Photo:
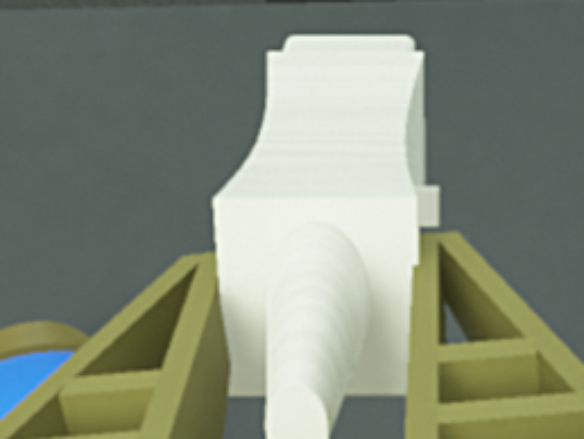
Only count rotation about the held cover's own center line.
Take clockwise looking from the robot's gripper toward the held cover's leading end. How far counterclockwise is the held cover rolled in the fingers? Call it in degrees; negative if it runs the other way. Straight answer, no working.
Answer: -5
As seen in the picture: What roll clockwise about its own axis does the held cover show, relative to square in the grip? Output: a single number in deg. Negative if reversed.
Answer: 5
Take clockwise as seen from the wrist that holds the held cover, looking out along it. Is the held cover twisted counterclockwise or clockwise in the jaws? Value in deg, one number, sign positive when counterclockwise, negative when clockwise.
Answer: -5
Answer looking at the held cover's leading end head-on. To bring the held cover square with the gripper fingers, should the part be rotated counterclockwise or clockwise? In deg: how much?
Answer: clockwise, 5 deg
